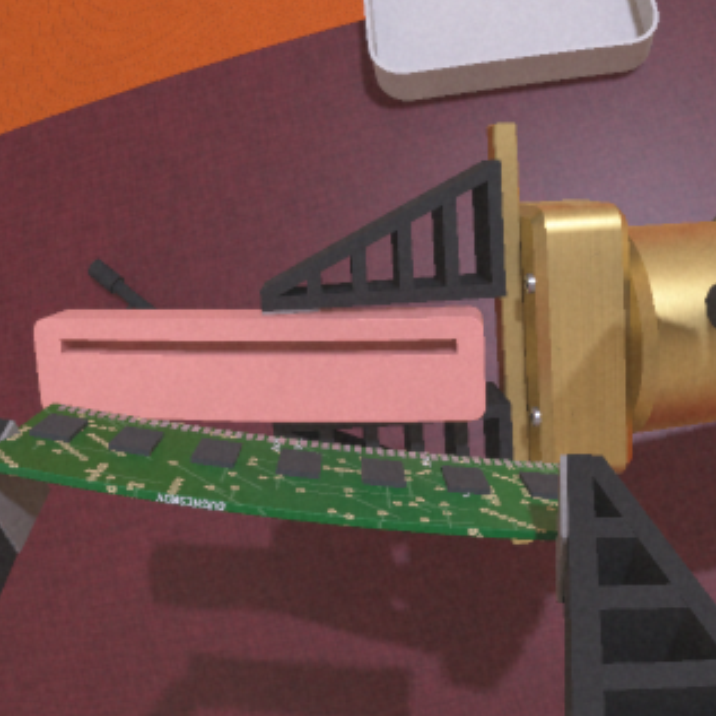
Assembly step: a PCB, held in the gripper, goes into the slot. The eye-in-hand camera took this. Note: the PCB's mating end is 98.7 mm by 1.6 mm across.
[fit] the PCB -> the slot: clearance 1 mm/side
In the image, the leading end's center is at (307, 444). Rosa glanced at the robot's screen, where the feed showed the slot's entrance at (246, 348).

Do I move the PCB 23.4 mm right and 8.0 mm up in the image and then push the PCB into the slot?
Not yet. That move goes the wrong way. Tilt the PCB's back end 8° left, pivoting on its leading end. Turn it 9° counterclockwise, as seen from its back end. Shift the PCB 23.4 mm left and 8.0 mm up in the image. Then guide it straight in.
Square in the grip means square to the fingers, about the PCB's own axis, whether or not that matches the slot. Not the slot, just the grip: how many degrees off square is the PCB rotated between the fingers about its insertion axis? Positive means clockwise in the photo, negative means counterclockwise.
7°
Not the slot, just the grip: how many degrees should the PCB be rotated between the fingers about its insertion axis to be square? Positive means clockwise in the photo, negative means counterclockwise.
-7°
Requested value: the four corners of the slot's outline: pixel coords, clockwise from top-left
(62, 339), (453, 339), (453, 354), (63, 353)
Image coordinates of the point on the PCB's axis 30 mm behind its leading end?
(298, 500)
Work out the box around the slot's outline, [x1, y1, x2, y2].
[62, 339, 453, 354]
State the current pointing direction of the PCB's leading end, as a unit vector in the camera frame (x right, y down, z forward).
[-0.18, -0.03, 0.98]
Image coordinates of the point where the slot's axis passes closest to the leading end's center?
(184, 399)
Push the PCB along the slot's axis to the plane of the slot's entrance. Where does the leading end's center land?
(343, 383)
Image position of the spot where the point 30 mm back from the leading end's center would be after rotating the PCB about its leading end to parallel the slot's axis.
(271, 505)
